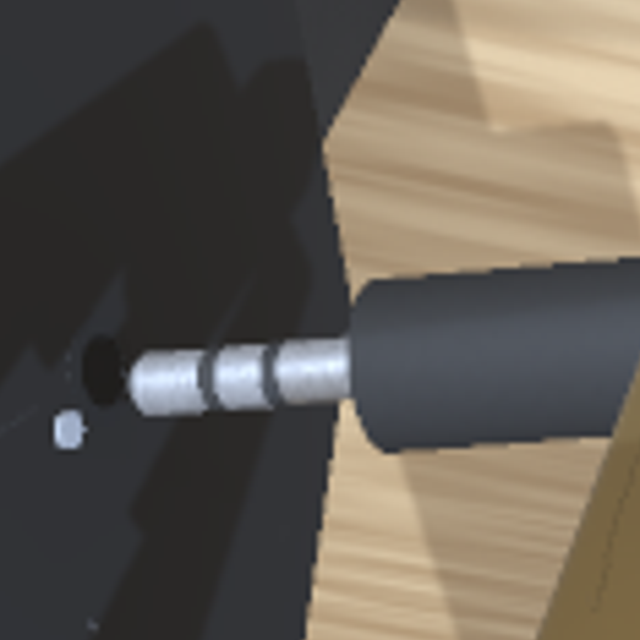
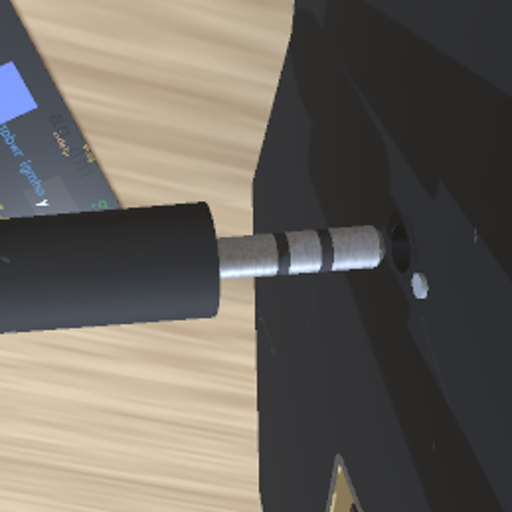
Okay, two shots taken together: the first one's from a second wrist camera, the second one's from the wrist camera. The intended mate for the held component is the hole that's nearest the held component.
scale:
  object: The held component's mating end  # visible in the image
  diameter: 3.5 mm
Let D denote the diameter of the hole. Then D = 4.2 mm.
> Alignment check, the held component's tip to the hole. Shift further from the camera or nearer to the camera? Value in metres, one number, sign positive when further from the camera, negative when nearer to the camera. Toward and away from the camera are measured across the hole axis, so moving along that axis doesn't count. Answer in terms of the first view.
0.000
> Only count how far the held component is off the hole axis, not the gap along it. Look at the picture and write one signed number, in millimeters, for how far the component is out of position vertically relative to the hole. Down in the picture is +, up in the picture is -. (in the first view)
+1 mm
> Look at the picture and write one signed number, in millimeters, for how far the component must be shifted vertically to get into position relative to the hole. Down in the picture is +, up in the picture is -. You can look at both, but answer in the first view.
-1 mm
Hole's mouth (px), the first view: (102, 370)
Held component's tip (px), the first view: (141, 385)
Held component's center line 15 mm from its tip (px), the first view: (400, 364)
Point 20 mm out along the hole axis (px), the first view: (449, 342)
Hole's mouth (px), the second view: (401, 248)
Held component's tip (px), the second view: (378, 245)
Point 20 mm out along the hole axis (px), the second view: (161, 267)
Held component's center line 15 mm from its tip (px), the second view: (196, 260)
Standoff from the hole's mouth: 0.002 m
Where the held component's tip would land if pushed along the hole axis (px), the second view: (404, 243)
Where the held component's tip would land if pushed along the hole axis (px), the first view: (105, 388)
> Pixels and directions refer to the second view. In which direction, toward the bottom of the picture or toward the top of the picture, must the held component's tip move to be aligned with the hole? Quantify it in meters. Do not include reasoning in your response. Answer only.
0.000 m
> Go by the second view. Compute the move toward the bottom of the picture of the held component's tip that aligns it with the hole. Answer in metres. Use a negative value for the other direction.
0.000
